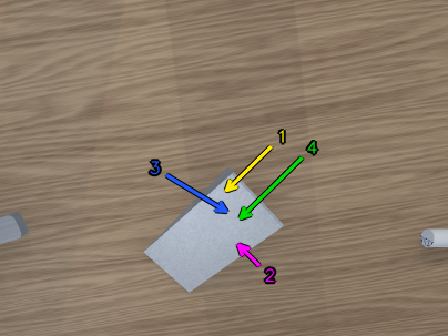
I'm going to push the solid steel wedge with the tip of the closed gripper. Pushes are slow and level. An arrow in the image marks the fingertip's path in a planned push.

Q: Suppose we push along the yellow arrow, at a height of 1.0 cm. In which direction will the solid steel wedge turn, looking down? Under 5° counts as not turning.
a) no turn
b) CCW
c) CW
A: b
